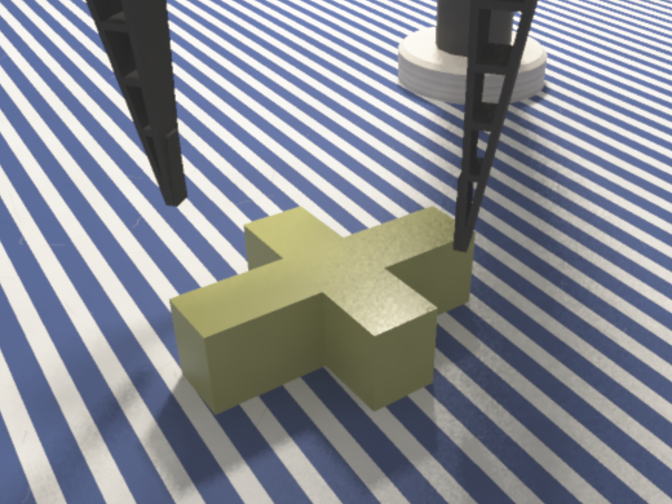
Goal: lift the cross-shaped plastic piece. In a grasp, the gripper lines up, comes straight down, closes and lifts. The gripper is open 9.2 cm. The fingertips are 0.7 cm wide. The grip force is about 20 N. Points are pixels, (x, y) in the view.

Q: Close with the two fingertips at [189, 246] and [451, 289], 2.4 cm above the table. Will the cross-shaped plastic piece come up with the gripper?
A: Yes.
